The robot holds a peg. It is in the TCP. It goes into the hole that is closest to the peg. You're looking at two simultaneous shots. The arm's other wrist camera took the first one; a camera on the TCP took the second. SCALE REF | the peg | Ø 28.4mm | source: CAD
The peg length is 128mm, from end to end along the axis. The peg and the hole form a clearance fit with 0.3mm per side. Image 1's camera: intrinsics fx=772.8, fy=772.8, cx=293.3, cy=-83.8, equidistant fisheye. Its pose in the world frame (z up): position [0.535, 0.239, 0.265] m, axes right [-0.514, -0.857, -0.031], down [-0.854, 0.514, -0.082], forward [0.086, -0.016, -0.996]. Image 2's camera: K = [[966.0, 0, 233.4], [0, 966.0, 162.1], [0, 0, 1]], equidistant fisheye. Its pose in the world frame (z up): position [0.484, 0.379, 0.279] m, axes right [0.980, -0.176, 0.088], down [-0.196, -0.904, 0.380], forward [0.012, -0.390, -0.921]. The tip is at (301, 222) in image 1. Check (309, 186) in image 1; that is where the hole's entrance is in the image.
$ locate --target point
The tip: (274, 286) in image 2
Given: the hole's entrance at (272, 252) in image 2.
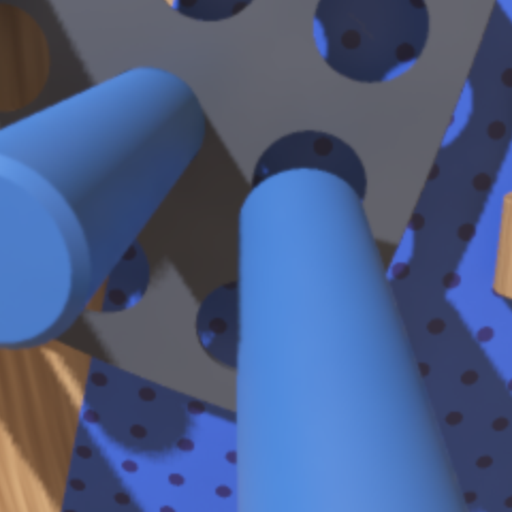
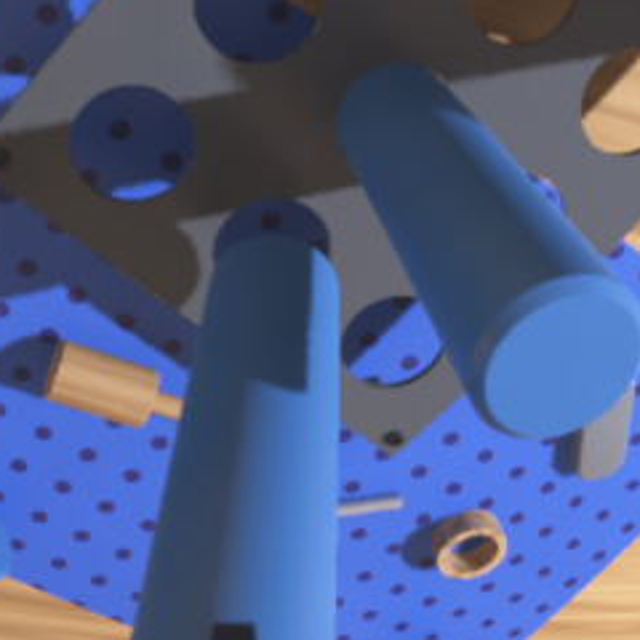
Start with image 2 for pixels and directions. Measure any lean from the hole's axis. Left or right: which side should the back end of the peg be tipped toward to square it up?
Right
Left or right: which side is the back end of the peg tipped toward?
Left
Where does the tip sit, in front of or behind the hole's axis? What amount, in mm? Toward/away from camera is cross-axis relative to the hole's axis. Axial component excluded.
2.8 mm in front
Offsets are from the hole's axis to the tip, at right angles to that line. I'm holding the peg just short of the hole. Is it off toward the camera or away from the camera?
It's off toward the camera.
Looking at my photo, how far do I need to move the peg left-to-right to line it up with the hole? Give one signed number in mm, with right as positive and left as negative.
+1.6 mm
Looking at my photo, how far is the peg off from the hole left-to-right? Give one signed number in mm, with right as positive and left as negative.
-1.6 mm
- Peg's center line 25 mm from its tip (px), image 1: (310, 278)
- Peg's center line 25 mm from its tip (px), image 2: (267, 352)
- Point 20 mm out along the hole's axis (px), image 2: (283, 293)
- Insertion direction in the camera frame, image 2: [-0.09, -0.38, 0.92]
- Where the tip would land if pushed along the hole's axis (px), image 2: (263, 243)
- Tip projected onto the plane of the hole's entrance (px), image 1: (303, 196)
